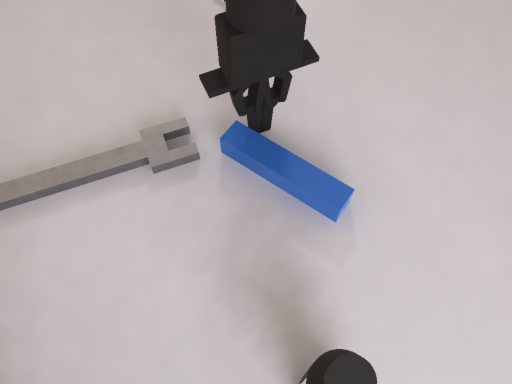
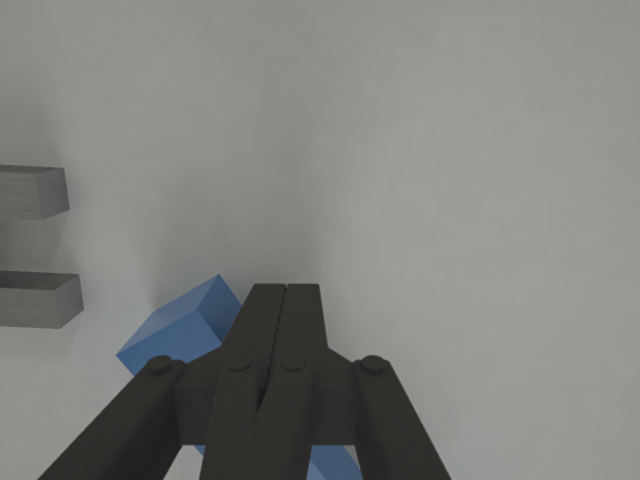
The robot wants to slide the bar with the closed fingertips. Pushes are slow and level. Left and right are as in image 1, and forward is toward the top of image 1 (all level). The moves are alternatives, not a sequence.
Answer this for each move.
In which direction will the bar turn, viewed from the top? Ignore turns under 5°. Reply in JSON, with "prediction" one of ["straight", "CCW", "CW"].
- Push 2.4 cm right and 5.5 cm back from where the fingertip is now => {"prediction": "CCW"}
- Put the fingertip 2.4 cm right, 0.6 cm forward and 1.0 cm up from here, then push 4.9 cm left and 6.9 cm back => {"prediction": "CCW"}
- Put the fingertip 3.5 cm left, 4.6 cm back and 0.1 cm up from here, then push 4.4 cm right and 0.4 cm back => {"prediction": "CW"}
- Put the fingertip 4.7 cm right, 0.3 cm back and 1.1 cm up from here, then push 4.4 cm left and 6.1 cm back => {"prediction": "CCW"}
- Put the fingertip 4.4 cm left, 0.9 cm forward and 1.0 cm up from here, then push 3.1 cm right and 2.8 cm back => {"prediction": "straight"}
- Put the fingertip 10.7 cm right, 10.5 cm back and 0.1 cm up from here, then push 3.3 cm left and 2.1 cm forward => {"prediction": "straight"}
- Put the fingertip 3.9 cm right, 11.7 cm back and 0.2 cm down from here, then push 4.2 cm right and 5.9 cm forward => {"prediction": "CCW"}
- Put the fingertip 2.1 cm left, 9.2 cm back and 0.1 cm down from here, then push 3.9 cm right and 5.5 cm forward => {"prediction": "CW"}
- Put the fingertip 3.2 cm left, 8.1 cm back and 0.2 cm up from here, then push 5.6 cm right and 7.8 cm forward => {"prediction": "CW"}
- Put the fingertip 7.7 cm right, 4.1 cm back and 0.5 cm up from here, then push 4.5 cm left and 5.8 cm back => {"prediction": "CW"}
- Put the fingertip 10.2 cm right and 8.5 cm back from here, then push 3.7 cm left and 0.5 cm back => {"prediction": "CW"}
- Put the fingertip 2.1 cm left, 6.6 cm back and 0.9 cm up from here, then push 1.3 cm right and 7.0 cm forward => {"prediction": "CW"}
